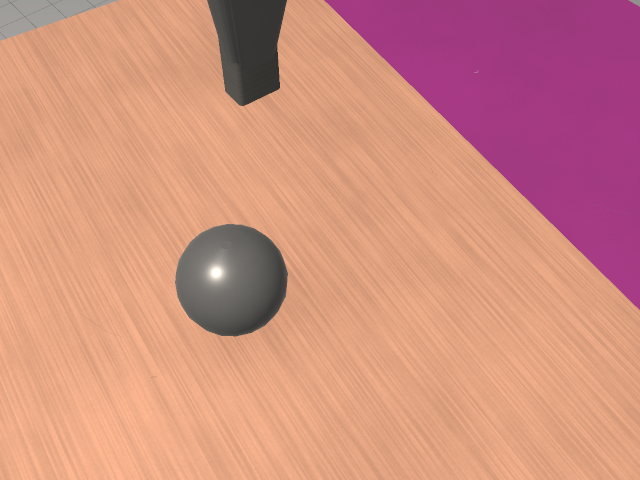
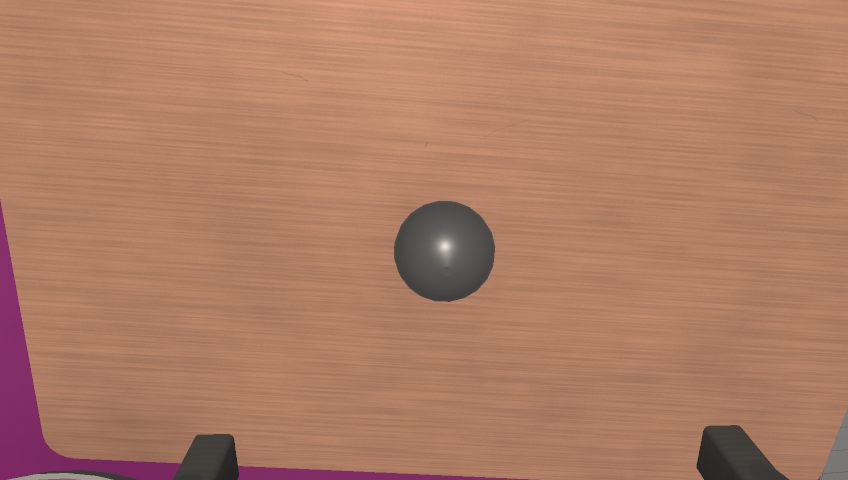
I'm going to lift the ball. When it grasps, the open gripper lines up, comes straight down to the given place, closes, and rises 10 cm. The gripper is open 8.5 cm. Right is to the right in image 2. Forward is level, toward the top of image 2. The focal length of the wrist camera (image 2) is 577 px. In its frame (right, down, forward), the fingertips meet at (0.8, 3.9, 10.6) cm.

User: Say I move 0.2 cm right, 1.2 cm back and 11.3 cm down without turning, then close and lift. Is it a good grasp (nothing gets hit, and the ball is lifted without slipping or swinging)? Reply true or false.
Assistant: false

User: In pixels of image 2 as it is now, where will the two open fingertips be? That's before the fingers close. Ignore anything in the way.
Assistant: (331, 270) and (558, 268)

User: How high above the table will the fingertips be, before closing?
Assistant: 3.6 cm
